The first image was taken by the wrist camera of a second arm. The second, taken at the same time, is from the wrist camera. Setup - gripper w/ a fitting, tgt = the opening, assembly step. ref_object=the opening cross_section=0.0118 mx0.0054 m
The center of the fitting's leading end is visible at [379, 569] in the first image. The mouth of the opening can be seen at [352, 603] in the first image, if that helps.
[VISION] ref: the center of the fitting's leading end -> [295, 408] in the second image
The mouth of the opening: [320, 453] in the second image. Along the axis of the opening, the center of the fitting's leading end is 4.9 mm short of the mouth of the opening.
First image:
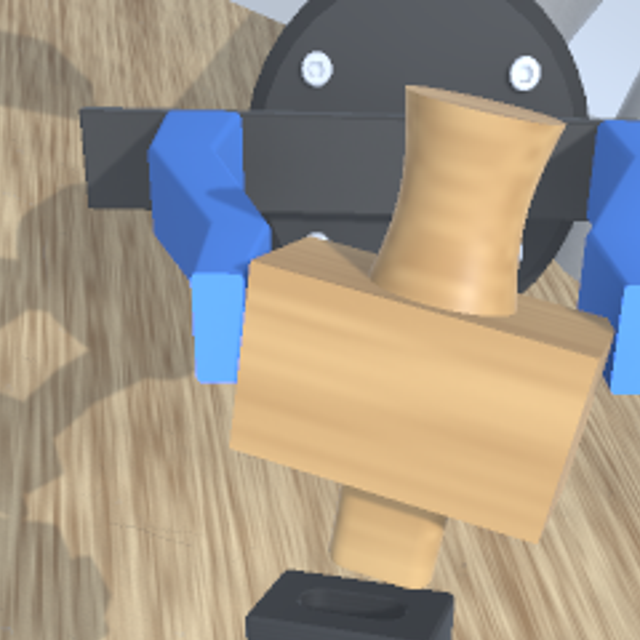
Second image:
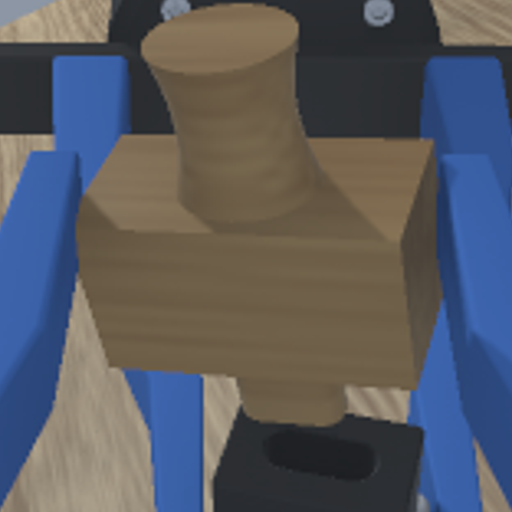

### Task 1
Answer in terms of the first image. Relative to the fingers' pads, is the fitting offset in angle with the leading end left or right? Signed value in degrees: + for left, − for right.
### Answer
10
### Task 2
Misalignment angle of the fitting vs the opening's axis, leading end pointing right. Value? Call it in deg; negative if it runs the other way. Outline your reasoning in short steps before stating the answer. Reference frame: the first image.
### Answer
Leading end at [379, 569]
30 mm back along its center line: [447, 269]
If it were straight, that would be at [393, 259]
The difference has a component of 54.2 px right
At about 11.22 px/mm, that's 54.2 / 11.22 = 4.8 mm
Its tail end leans asin(4.8 / 30) = 9° that way, so its leading end points left
Answer: -9
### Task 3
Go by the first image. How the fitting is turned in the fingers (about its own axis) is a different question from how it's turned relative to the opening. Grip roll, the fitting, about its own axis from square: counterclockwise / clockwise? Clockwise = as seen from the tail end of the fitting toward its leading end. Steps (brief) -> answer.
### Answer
Across its leading end, its midline runs from [331, 553] to [427, 584]
Square in the fingers, that would run from [329, 559] to [428, 578]
So it's rolled about 16° clockwise
Answer: clockwise
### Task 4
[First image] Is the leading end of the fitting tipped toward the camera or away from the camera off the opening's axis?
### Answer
away
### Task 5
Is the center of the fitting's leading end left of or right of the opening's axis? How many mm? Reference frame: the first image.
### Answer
right, 2.6 mm
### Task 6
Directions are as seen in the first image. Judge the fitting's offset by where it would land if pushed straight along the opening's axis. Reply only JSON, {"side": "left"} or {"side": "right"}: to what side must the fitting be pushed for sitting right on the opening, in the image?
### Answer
{"side": "left"}
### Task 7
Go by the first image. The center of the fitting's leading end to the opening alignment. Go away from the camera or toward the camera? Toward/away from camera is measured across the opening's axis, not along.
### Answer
away
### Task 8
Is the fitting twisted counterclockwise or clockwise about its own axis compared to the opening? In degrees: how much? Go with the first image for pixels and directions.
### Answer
clockwise, 2 deg
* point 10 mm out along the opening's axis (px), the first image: [355, 514]
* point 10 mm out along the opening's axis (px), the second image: [322, 385]
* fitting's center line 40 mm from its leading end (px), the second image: [225, 69]
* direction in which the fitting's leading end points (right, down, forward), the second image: [0.17, 0.80, 0.57]
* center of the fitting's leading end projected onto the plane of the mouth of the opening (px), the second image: [294, 440]
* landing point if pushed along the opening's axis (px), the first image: [377, 611]
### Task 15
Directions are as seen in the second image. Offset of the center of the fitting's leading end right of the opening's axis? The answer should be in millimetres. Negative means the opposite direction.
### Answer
-2.7
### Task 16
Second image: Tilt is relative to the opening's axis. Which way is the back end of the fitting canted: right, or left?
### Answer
It's canted left.
